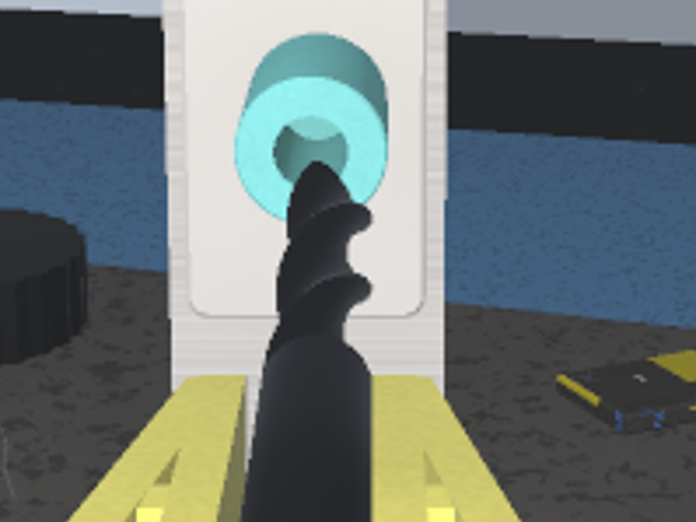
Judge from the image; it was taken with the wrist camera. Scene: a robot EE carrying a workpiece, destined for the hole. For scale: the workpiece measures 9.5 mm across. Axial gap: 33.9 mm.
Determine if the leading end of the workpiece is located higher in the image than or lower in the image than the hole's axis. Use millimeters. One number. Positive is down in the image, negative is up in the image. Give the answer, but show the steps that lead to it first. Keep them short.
Leading end at [331, 197], hole at [310, 152]
Gap along the axis ≈ 33.9 mm
Pushed straight in, it lands at [337, 124]
Its miss has a component of 28.0 px up in the image
Scale that way ≈ 7.47 px/mm
Offset = 28.0 / 7.47 = 3.7 mm
=> -3.7
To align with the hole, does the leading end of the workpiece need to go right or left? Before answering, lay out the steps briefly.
Leading end at [331, 197], hole at [310, 152]
Gap along the axis ≈ 33.9 mm
Pushed straight in, it lands at [337, 124]
Its miss has a component of 27.0 px right
Scale that way ≈ 7.69 px/mm
Offset = 27.0 / 7.69 = 3.5 mm
=> Left
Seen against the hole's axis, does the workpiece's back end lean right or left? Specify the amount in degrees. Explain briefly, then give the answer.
Leading end at [331, 197]
50 mm back along its center line: [319, 354]
If it were straight, that would be at [317, 354]
The difference has a component of 2.1 px right
At about 11.29 px/mm, that's 2.1 / 11.29 = 0.2 mm
Its back end leans asin(0.2 / 50) = 0° that way
=> 0 degrees
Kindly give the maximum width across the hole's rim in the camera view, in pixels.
75 px
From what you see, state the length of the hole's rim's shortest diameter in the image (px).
72 px
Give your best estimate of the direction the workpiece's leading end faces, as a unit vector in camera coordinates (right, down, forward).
[0.00, -0.23, 0.97]
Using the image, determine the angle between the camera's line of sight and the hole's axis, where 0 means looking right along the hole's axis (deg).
15 degrees
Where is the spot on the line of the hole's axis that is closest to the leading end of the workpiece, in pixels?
[300, 229]
